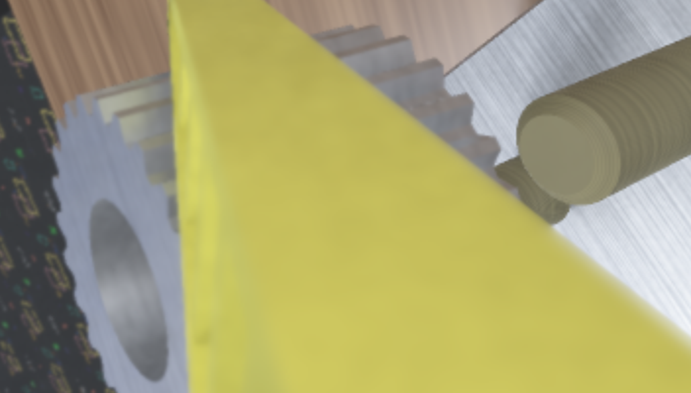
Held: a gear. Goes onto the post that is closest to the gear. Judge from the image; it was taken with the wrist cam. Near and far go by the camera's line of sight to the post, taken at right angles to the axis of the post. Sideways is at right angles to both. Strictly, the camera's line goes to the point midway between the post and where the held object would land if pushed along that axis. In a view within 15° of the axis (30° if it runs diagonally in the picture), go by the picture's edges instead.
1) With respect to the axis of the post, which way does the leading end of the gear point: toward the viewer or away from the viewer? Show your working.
Leading end at (394, 199)
20 mm back along its center line: (161, 277)
If it were straight, that would be at (185, 291)
The difference has a component of 20.2 px away from the viewer
At about 6.99 px/mm, that's 20.2 / 6.99 = 2.9 mm
Its back end leans asin(2.9 / 20) = 8° that way, so its leading end points toward the viewer
Answer: Toward
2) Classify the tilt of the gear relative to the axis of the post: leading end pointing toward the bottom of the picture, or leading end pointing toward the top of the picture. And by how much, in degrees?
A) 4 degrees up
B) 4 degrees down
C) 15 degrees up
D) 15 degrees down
B
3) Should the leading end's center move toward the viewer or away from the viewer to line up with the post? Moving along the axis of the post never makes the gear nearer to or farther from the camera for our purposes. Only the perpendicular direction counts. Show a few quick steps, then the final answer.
Leading end at (394, 199), post at (555, 154)
Gap along the axis ≈ 20.9 mm
Pushed straight on, it lands at (563, 125)
Its miss has a component of 21.3 px toward the viewer
Scale that way ≈ 9.32 px/mm
Offset = 21.3 / 9.32 = 2.3 mm
Answer: Away
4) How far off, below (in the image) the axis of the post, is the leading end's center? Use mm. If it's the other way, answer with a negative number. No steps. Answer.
-2.0
